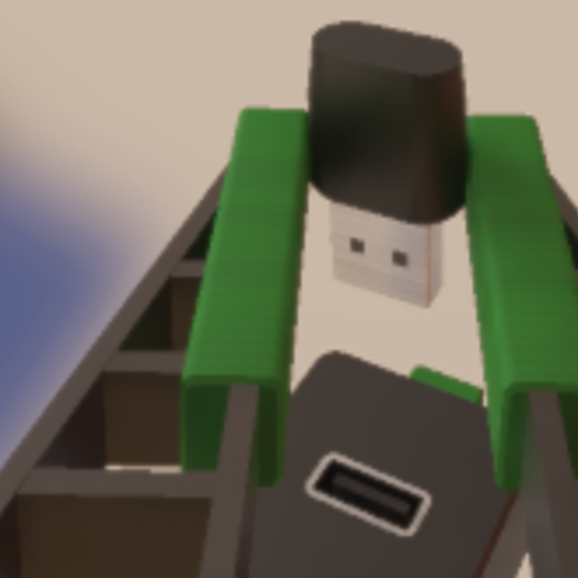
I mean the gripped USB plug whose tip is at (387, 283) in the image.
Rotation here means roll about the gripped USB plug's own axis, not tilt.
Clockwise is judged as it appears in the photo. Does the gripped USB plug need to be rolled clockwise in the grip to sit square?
No

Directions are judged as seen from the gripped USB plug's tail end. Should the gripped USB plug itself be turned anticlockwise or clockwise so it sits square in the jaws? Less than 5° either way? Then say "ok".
Anticlockwise

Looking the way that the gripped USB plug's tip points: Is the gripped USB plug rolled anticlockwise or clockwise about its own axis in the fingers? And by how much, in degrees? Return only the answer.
25.8° clockwise

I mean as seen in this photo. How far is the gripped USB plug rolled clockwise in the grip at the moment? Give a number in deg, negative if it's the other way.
25.8
